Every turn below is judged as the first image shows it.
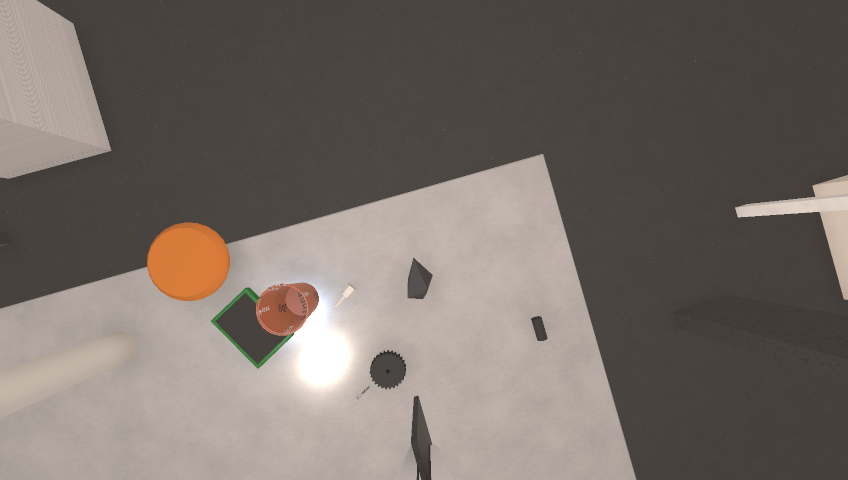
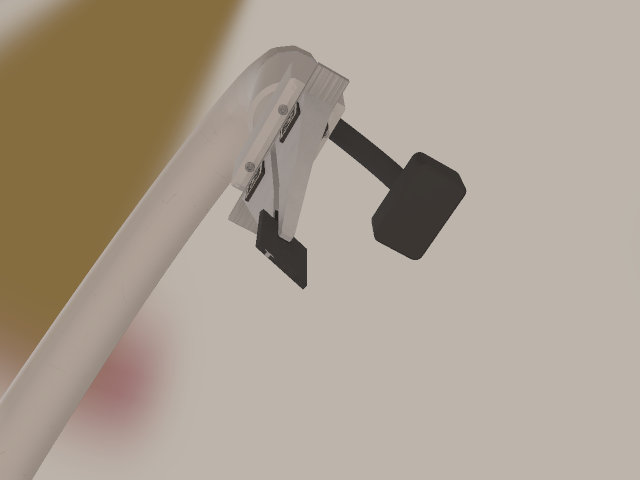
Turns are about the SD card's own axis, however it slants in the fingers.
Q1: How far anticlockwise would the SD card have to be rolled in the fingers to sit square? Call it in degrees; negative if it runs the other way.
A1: -16

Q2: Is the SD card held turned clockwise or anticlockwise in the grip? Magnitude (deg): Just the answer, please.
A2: Anticlockwise, 16 degrees
